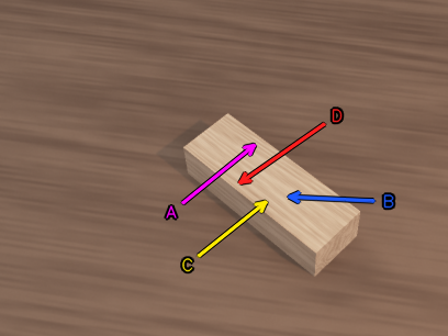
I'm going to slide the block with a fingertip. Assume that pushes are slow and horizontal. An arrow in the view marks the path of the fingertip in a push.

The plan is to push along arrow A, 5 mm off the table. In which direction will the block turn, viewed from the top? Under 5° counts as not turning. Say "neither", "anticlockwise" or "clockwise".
clockwise
